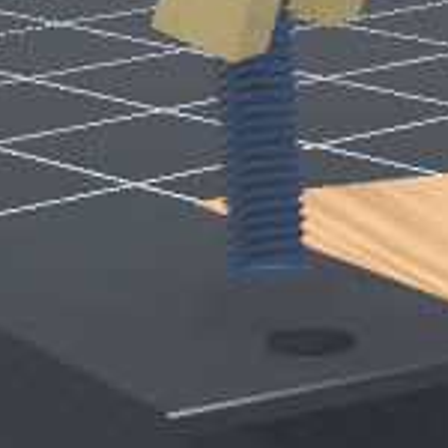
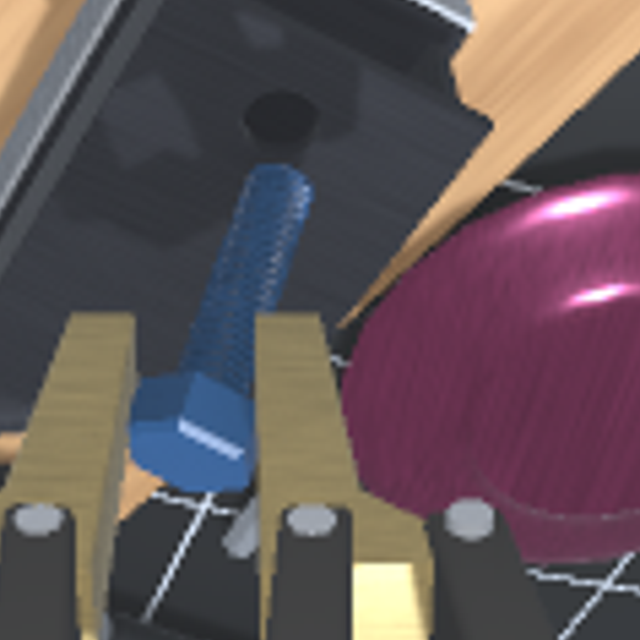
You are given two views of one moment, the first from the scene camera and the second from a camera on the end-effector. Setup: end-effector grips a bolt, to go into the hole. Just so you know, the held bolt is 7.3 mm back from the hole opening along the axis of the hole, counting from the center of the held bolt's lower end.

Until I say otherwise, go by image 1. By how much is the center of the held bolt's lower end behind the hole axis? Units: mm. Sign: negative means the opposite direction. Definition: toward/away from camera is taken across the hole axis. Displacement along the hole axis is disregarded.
2.8
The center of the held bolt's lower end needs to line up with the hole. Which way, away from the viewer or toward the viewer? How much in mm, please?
Toward, 2.8 mm
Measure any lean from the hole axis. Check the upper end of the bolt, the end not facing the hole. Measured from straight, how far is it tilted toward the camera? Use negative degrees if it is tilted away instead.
-20°
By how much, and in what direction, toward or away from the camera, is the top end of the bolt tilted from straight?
20° away from the camera
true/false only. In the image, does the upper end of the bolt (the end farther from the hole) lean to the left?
true
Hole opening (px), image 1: [310, 341]
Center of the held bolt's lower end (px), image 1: [268, 274]
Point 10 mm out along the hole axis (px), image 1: [310, 258]
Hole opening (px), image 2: [281, 123]
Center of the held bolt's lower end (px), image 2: [280, 184]
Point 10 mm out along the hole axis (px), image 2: [283, 163]
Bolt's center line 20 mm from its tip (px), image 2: [242, 293]
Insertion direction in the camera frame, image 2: [-0.04, -0.49, 0.87]
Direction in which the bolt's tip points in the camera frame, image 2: [0.24, -0.66, 0.71]
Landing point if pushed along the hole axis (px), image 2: [279, 155]
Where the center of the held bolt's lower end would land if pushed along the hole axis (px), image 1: [268, 335]
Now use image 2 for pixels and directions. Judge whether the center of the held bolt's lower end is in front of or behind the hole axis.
Behind
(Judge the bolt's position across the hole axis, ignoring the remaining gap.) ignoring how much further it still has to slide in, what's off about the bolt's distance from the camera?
it's too far
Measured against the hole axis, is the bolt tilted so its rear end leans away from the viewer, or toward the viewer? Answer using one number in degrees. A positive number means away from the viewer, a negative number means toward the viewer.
13
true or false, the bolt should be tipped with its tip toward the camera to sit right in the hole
false
